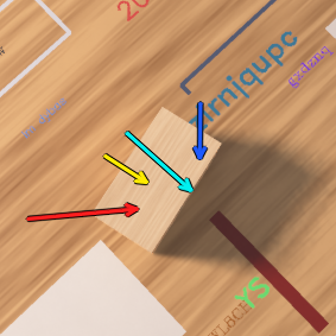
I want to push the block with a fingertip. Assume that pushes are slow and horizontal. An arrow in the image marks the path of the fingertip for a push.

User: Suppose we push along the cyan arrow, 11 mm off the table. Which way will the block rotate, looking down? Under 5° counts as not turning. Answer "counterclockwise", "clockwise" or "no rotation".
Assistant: clockwise
